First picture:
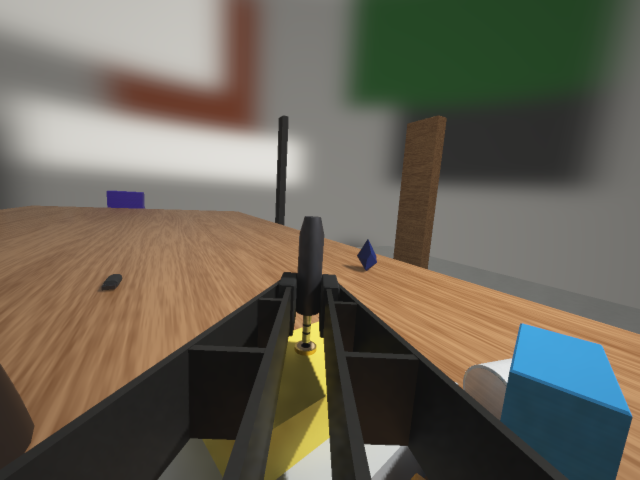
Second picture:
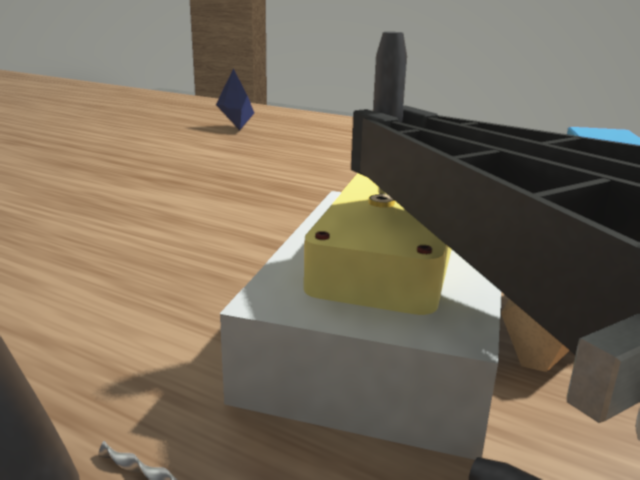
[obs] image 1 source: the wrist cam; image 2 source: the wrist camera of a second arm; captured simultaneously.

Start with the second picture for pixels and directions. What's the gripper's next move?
It's lined up and straight, so guide it straight in.
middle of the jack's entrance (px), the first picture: [305, 345]
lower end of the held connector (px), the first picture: [305, 341]
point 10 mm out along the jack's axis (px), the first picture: [306, 323]
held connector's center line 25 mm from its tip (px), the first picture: [309, 285]
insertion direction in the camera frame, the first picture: [-0.06, 0.99, 0.16]
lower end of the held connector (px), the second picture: [382, 193]
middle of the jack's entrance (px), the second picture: [381, 198]
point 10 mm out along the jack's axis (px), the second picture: [383, 170]
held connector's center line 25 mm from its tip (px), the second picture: [387, 121]
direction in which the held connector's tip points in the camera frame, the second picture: [-0.02, 0.92, 0.39]
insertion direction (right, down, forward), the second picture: [-0.02, 0.92, 0.39]
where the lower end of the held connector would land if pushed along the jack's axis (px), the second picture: [382, 198]
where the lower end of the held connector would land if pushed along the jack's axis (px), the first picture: [305, 345]
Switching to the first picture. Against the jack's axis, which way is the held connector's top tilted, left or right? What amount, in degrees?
0 degrees
